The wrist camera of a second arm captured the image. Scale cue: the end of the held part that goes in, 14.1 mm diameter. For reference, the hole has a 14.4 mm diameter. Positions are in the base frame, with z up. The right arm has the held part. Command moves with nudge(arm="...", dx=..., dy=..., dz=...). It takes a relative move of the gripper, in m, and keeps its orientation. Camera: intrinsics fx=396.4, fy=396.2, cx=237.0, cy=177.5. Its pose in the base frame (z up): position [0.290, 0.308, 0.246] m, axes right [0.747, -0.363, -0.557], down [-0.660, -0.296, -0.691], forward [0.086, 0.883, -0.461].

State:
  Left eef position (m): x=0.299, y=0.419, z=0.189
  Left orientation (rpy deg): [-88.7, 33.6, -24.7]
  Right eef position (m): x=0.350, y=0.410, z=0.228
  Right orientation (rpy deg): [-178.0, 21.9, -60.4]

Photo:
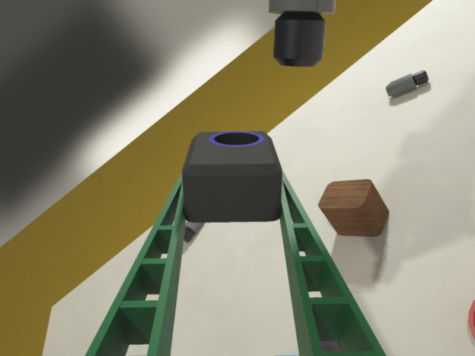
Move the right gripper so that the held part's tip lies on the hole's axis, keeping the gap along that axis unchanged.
nudge(arm="right", dx=-0.012, dy=0.010, dz=0.009)

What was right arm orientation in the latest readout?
[-178.0, 21.9, -60.4]
